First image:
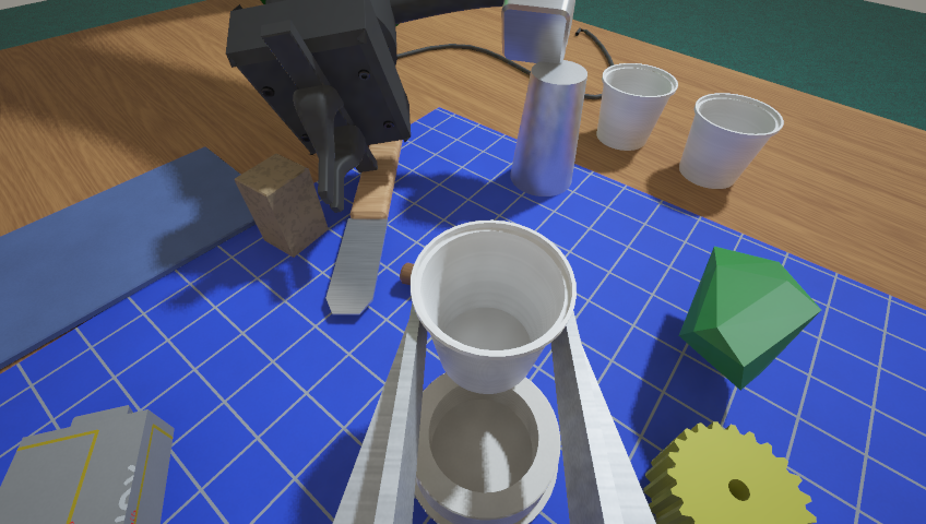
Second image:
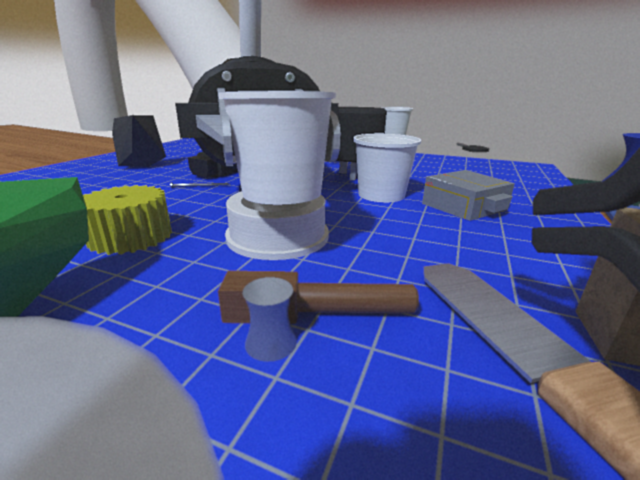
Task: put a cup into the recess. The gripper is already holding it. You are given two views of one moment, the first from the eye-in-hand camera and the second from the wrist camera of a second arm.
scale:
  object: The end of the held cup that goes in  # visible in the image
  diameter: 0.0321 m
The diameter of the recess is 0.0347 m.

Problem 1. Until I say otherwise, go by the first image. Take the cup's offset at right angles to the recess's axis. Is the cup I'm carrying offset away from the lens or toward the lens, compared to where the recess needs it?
It's offset away from the lens.
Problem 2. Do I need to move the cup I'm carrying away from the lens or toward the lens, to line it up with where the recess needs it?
I need to move it toward the lens.
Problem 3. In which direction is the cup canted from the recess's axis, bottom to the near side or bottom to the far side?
far side
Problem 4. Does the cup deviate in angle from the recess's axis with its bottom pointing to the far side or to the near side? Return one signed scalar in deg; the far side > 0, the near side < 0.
+4
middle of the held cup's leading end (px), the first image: (486, 347)
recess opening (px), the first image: (483, 431)
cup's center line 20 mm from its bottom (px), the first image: (489, 316)
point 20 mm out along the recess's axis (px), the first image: (486, 406)
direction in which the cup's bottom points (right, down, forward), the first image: [0.00, 0.61, 0.79]
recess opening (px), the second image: (276, 199)
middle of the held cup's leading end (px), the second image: (282, 193)
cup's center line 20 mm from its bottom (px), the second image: (280, 144)
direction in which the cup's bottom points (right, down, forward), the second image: [0.01, 0.93, 0.37]
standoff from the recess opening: 10.5 mm
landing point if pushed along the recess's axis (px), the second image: (283, 217)
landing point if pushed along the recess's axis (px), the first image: (484, 362)
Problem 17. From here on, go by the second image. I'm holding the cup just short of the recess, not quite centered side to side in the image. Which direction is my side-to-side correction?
Leftward.
